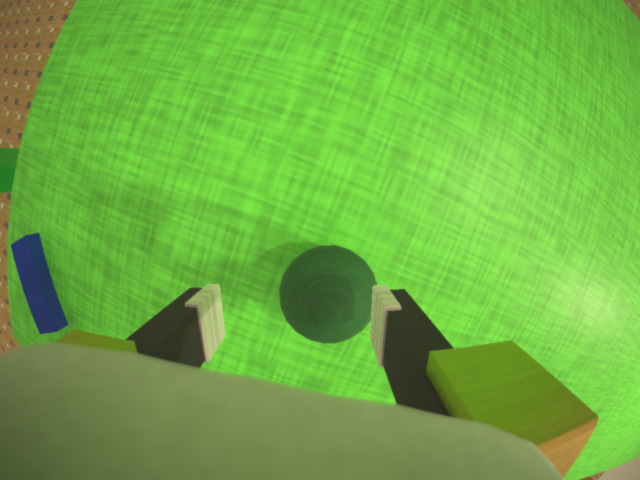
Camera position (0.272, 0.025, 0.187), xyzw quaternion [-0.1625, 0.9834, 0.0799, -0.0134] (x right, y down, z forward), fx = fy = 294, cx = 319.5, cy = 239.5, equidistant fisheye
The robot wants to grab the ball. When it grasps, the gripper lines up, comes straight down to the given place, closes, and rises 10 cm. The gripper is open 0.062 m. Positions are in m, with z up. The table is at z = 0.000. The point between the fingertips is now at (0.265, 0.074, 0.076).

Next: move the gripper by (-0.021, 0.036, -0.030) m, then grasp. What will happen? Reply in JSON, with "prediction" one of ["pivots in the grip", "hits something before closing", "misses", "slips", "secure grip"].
{"prediction": "slips"}

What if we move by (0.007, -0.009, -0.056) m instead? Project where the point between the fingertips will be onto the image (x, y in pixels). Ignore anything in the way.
(295, 257)

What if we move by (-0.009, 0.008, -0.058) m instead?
(312, 290)
